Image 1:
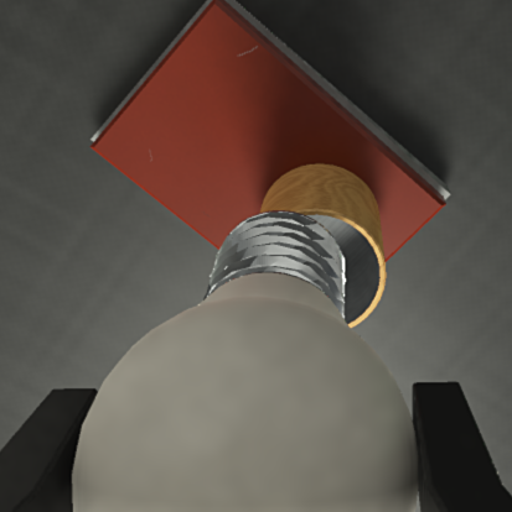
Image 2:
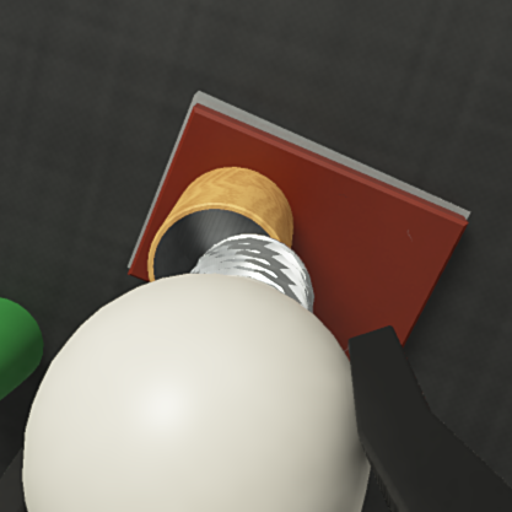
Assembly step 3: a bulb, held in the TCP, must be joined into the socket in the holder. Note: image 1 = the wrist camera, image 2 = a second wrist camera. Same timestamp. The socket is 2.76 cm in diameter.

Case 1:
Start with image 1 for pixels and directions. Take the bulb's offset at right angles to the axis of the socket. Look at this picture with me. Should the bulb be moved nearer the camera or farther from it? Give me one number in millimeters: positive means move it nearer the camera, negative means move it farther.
-4 mm
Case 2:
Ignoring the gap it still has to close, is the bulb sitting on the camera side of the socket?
Yes
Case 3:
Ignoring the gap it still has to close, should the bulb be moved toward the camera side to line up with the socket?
No
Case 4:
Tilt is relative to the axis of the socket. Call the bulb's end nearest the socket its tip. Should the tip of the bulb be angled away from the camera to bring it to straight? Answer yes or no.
yes
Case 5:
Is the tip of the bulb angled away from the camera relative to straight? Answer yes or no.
no
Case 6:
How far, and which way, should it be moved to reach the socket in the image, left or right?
7 mm right
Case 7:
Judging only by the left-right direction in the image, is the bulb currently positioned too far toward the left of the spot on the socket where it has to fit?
Yes
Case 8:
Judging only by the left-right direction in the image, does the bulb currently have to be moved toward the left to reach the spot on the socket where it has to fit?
No
